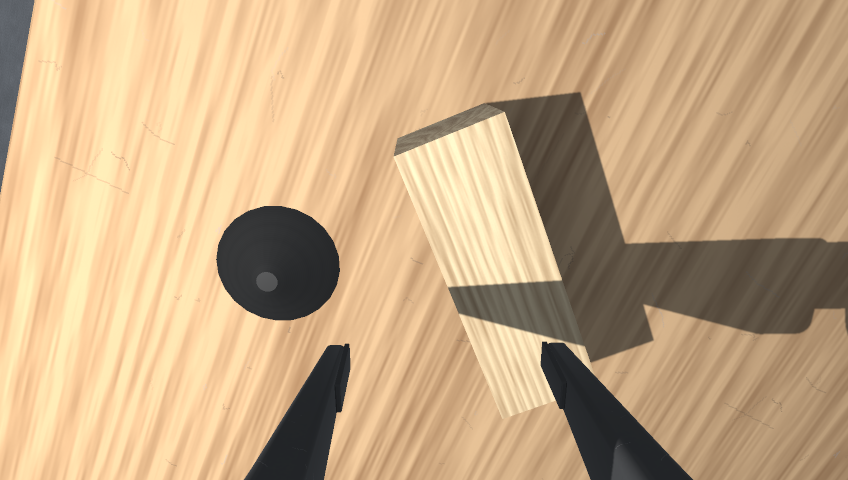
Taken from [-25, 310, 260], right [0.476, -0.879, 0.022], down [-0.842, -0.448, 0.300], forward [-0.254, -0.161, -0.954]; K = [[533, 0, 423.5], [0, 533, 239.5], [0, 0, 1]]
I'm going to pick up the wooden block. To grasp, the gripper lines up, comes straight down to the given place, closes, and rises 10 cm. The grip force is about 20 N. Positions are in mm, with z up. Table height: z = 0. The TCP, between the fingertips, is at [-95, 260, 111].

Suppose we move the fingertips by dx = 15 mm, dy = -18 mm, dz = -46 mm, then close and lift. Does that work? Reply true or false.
false

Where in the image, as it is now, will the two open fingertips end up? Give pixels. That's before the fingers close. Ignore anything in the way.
[420, 286] and [572, 284]

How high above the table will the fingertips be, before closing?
66 mm

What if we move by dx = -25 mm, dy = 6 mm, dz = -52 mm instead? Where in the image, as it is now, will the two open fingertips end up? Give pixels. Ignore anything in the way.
[325, 333] and [468, 331]

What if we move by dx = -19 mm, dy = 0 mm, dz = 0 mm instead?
[324, 400] and [510, 398]
